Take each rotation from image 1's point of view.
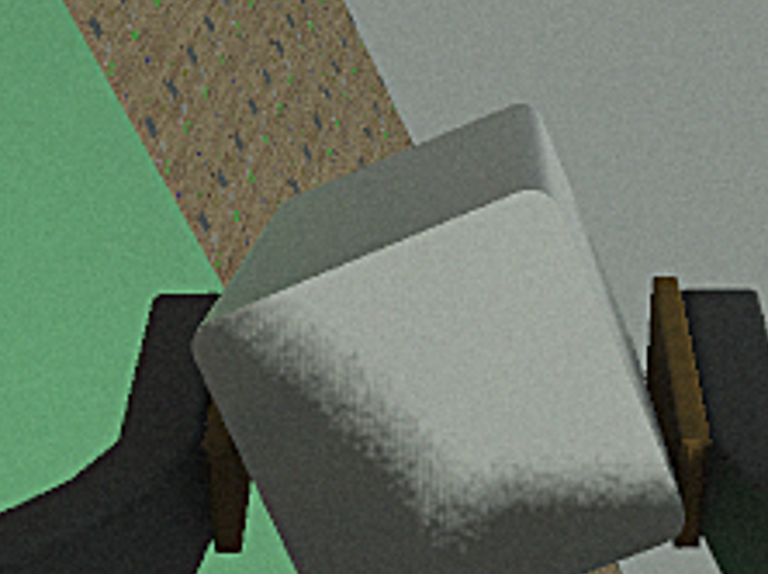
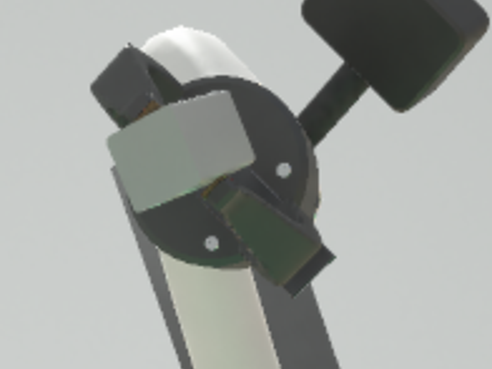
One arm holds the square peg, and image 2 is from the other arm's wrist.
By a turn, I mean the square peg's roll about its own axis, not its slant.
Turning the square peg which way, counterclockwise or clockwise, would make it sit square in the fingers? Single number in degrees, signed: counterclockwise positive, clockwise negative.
-23

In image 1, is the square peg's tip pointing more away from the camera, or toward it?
away

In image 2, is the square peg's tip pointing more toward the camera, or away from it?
toward

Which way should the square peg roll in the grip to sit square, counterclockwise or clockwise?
clockwise
